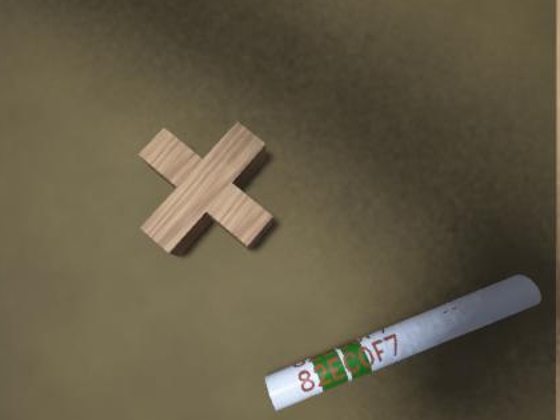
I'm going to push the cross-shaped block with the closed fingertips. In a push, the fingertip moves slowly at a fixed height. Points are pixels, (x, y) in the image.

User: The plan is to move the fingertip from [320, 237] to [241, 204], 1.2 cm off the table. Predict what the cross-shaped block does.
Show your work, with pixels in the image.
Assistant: In the image, it goes mostly left.
The center of mass is at [207, 190].
The push's line passes through the center of mass.
Pushing left, through the center of mass, slides it with almost no turn.
Answer: It slides along with almost no turn.
